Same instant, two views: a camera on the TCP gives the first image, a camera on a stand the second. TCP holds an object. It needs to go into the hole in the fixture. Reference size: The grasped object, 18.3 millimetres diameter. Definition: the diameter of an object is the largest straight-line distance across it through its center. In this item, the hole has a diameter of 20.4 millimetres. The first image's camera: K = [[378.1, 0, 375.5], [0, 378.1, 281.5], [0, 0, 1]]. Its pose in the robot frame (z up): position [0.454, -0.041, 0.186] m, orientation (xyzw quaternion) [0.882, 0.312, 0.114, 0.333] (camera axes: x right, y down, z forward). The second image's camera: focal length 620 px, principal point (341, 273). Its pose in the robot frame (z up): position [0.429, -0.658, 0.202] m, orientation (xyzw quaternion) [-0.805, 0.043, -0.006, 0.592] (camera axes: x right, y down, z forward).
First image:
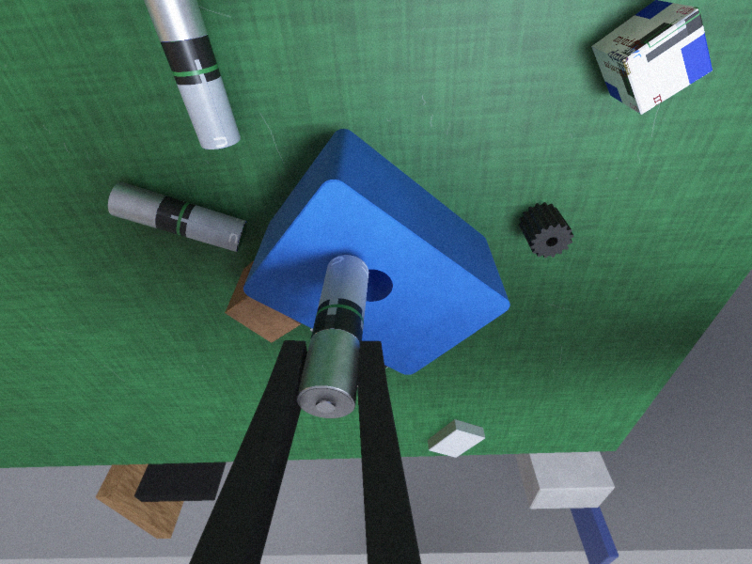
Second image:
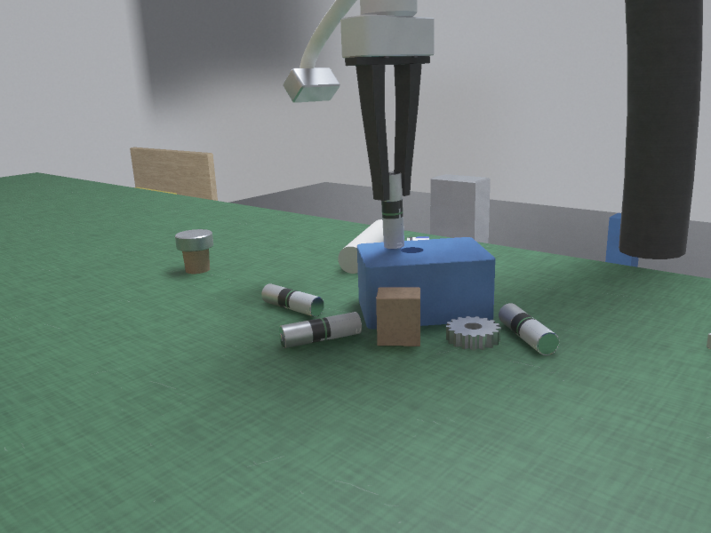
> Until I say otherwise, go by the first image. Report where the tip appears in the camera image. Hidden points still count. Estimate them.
(348, 271)
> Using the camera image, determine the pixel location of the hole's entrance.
(371, 286)
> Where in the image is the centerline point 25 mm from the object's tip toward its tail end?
(341, 311)
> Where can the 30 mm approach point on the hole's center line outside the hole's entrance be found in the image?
(369, 335)
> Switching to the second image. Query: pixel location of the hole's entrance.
(412, 250)
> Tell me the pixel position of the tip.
(394, 246)
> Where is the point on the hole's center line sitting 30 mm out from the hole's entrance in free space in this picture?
(411, 216)
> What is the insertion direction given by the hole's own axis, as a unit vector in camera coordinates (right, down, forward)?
[0.04, 0.95, 0.30]
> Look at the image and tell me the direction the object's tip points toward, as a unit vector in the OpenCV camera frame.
[0.08, 0.94, 0.32]
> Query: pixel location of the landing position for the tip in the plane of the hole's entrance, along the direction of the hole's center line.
(394, 250)
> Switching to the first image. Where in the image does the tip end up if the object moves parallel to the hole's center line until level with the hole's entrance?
(348, 265)
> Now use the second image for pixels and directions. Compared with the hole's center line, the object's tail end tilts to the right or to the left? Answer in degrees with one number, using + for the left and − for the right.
2
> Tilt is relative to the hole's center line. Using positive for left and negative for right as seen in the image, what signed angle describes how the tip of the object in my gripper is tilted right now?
-2°
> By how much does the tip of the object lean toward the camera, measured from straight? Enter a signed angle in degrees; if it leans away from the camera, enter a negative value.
-2°
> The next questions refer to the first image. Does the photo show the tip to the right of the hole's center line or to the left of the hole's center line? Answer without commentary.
left
